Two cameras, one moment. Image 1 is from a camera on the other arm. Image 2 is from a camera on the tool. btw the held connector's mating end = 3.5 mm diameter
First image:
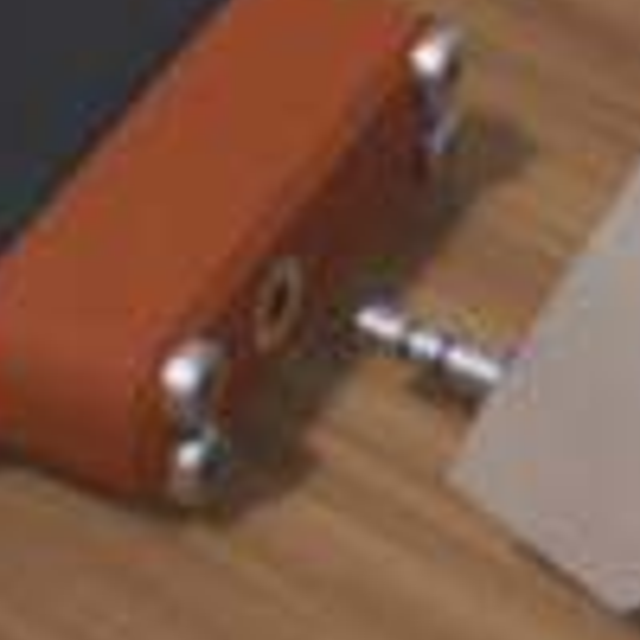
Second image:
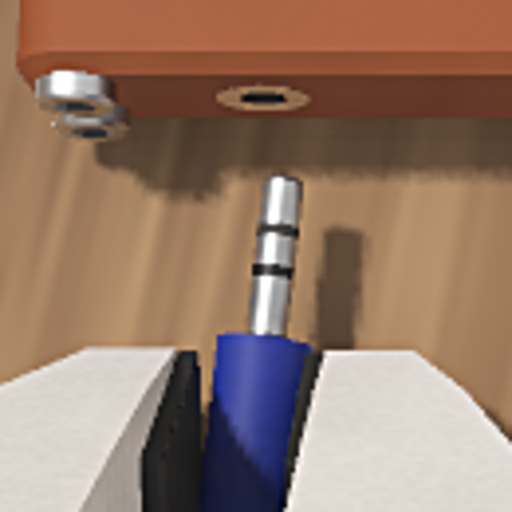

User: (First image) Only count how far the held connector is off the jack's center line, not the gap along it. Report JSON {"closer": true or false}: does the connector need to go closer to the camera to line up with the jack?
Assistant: {"closer": true}
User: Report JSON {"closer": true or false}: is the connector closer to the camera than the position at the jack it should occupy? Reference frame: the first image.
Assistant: {"closer": false}
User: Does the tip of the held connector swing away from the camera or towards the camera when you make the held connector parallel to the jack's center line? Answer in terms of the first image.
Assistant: towards
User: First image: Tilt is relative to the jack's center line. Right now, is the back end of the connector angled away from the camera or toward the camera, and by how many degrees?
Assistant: Toward the camera, 4 degrees
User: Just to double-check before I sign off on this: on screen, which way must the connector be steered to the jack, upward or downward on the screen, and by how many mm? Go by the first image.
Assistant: Downward, 0.9 mm
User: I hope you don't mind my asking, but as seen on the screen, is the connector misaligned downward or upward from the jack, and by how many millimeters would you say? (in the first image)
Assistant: Upward, 0.9 mm
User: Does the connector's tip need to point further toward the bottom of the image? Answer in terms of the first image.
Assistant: Yes
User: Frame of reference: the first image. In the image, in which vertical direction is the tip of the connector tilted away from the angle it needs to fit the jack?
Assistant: Up
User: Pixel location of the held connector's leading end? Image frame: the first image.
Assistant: (363, 320)
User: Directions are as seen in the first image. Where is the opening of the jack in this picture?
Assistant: (277, 302)
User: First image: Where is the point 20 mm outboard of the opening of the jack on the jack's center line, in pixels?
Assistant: (500, 379)
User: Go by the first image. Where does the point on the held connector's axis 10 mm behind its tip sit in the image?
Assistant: (468, 365)
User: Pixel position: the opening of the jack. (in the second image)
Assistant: (263, 98)
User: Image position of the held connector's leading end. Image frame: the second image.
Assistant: (284, 178)
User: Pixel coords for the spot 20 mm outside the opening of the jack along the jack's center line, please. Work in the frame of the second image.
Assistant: (258, 331)
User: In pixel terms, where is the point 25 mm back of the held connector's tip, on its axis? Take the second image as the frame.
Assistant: (250, 473)
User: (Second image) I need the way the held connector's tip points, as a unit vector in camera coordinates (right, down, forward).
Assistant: [0.10, -0.95, 0.29]
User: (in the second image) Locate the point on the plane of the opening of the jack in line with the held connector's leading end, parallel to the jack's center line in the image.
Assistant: (285, 100)
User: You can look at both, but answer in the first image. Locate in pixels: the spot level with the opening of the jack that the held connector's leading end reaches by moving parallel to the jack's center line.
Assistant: (288, 294)
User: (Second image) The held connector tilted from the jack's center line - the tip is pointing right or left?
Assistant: right
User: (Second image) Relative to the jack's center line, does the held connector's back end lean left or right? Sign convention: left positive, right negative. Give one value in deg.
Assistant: 6
